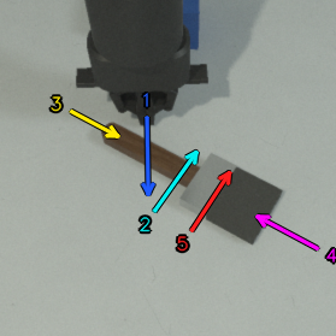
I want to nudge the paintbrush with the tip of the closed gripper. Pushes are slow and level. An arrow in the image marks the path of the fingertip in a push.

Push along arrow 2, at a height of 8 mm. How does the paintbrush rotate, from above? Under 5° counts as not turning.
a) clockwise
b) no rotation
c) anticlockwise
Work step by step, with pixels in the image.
The push goes from [154, 210] to [196, 152].
In the image, it goes mostly up.
The center of mass is at [200, 181].
The push's line passes left of the center of mass.
Pushing up, left of the center of mass, turns it clockwise.
Answer: a
